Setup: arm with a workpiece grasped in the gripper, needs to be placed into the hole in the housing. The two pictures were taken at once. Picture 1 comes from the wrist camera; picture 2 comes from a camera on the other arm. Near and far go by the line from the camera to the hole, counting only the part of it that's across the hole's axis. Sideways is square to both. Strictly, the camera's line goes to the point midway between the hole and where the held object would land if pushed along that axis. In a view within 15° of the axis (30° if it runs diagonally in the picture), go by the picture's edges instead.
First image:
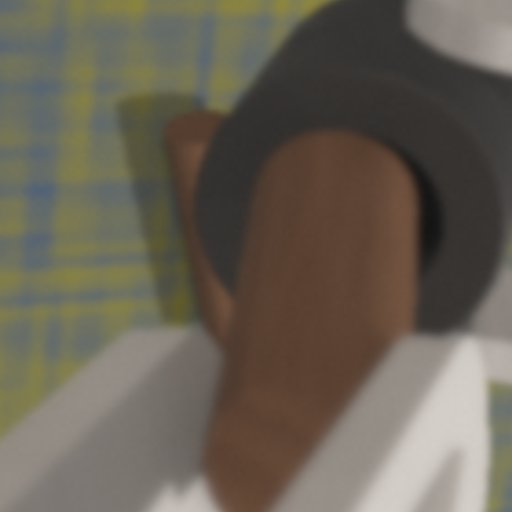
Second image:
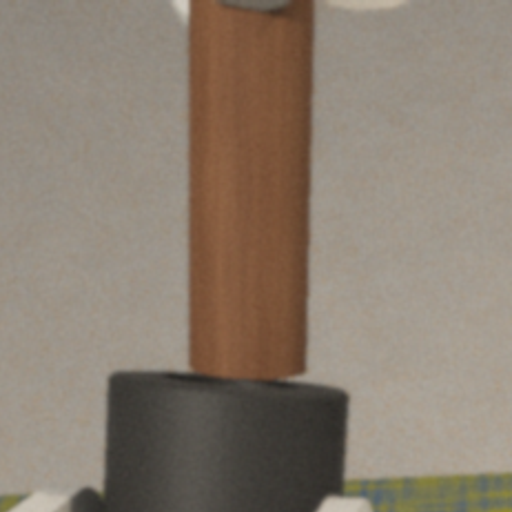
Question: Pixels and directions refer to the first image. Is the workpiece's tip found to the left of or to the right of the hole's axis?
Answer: left
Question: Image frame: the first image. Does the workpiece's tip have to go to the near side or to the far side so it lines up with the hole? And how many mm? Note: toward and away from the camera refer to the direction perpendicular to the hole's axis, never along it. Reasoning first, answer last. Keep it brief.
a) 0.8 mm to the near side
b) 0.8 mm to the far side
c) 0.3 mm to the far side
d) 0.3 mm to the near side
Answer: The first image: leading end at (335, 204), hole at (353, 218)
The second image: leading end at (248, 368), hole at (232, 381)
Let g be the gap along the axis, d the offset away from the first image's camera, and s the offset to the right in the first image
s ≈ -1.3 mm
In the first image it looks -0.3 mm out along the axis: 0.36 g + 0.93 d + 0.01 s = -0.3
In the second image it looks 1.2 mm out along the axis: 1.0 g + 0.03 d - 0.06 s = 1.2
Solving: g = 1.1 mm, d = -0.8 mm
Final answer: b
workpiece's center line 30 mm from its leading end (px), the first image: (314, 406)
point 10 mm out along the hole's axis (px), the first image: (326, 271)
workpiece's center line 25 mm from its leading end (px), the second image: (251, 67)
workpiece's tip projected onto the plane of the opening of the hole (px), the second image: (247, 381)
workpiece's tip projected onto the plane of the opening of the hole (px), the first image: (338, 198)
